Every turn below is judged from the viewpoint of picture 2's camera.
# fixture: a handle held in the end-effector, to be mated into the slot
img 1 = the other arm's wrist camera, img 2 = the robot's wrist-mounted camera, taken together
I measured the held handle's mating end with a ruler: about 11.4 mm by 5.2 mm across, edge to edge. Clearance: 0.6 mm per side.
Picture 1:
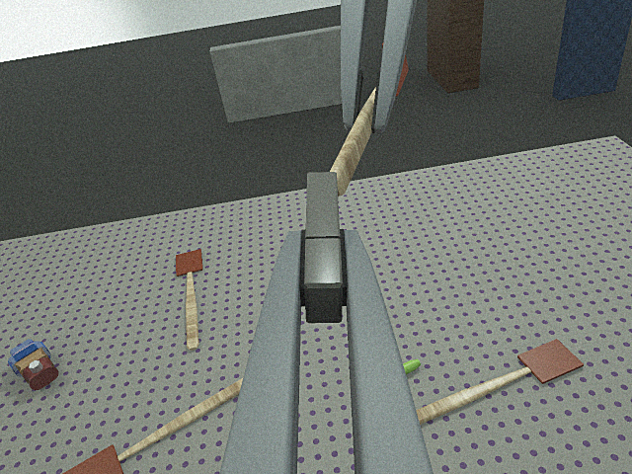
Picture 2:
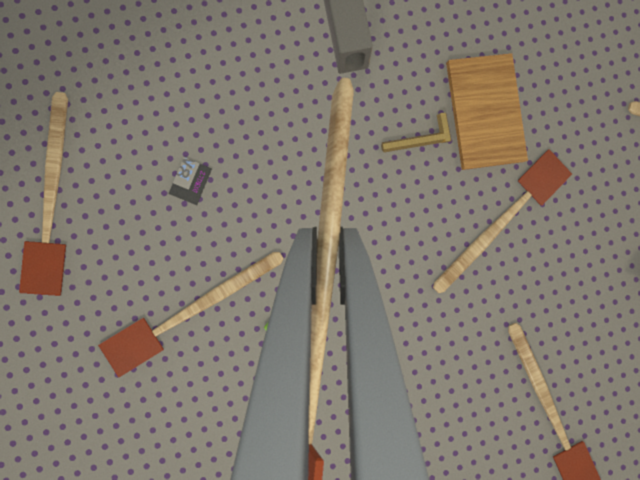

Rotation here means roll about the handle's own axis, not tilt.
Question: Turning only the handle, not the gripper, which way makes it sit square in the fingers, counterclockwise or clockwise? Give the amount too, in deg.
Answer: 17° counterclockwise
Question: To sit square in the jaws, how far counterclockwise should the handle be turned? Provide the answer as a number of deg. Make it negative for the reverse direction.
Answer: 17
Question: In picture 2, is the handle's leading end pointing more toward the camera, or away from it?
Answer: away
